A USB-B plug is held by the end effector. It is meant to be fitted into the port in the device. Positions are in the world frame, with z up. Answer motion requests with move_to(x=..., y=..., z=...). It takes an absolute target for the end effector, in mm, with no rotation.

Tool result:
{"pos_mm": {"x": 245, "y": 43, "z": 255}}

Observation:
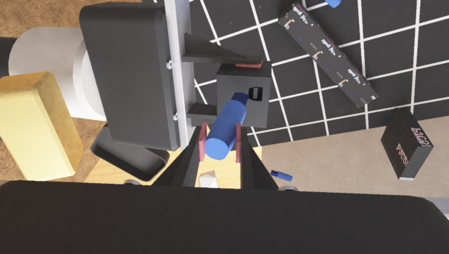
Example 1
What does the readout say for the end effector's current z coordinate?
255 mm
